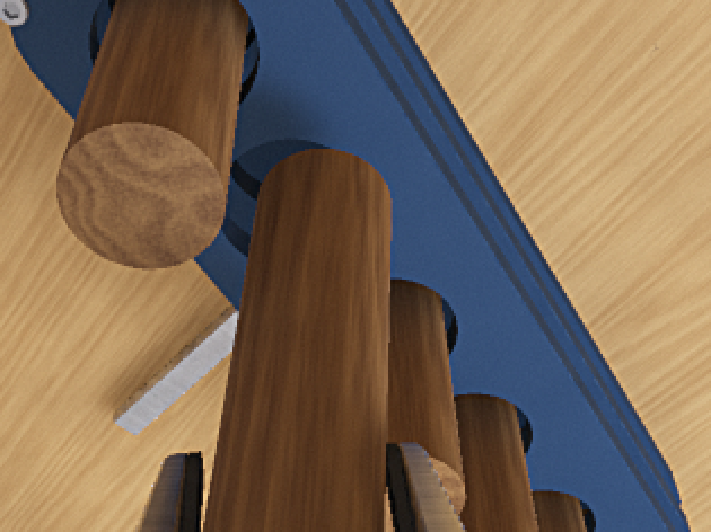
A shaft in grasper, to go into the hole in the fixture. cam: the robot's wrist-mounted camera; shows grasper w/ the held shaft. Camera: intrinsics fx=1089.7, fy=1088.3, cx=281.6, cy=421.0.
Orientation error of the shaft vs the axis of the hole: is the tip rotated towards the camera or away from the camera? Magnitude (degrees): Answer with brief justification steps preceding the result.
If it were straight, the shaft would be seen about 33° from end-on
It's seen about 35° from end-on
Its back end leans 35 - 33 = 2° away from the camera, so its tip points towards the camera
=> towards, 2°
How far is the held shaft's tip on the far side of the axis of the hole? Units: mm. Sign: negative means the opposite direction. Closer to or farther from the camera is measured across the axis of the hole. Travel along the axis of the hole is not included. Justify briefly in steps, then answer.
Tip at (324, 206), hole at (291, 207)
Gap along the axis ≈ 11.5 mm
Pushed straight in, it lands at (324, 172)
Its miss has a component of 36.0 px towards the camera
Scale that way ≈ 4.65 px/mm
Offset = 36.0 / 4.65 = 7.7 mm
=> -7.7
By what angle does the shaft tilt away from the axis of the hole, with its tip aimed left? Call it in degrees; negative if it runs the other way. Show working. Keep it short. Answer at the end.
Tip at (324, 206)
50 mm back along its center line: (305, 408)
If it were straight, that would be at (324, 397)
The difference has a component of 18.4 px left
At about 6.92 px/mm, that's 18.4 / 6.92 = 2.7 mm
Its back end leans asin(2.7 / 50) = 3° that way, so its tip points right
=> -3
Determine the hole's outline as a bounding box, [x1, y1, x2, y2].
[215, 139, 367, 270]
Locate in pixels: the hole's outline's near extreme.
(292, 138)
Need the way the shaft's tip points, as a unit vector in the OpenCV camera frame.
[0.08, -0.72, 0.68]
